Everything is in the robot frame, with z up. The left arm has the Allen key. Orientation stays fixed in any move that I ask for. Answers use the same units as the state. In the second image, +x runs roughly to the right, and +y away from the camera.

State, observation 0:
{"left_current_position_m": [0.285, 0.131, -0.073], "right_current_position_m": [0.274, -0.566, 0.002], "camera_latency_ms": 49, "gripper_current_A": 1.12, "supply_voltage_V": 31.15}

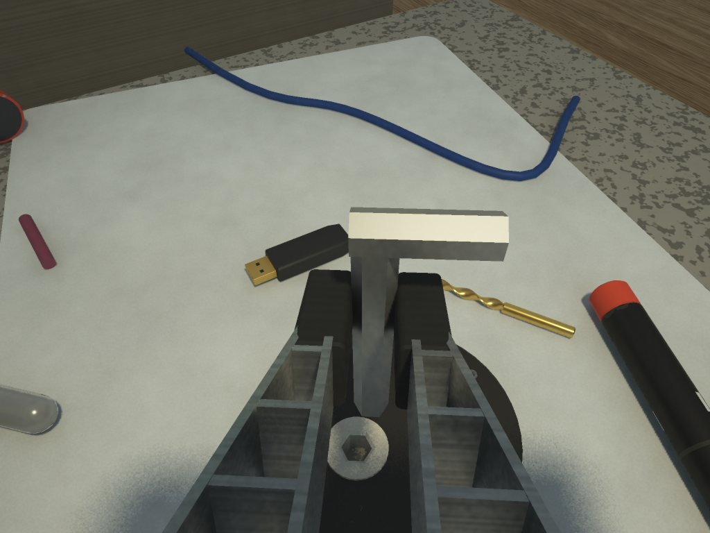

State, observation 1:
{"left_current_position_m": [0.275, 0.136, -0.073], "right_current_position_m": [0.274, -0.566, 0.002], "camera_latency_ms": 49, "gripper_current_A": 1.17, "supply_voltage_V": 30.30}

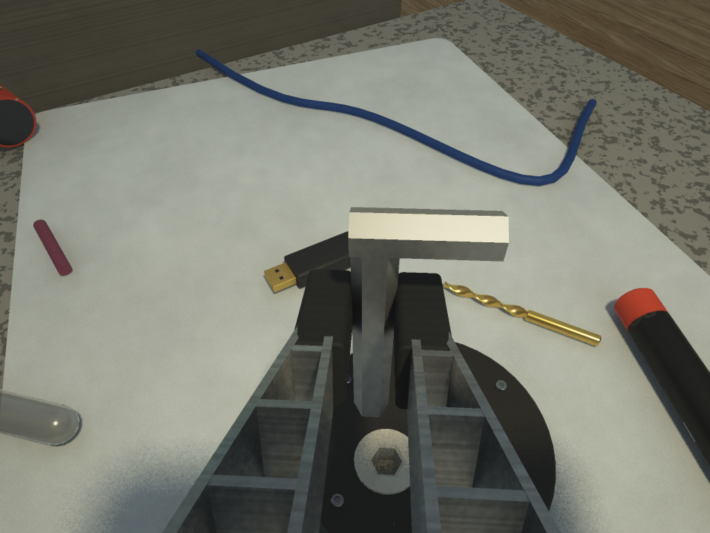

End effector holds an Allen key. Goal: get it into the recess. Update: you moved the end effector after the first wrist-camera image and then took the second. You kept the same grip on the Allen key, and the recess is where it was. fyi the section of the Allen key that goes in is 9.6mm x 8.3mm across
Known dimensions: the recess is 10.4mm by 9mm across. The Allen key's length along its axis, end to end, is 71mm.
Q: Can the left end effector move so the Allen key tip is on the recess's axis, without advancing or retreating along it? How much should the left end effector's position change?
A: [0.006, -0.001, 0.000]
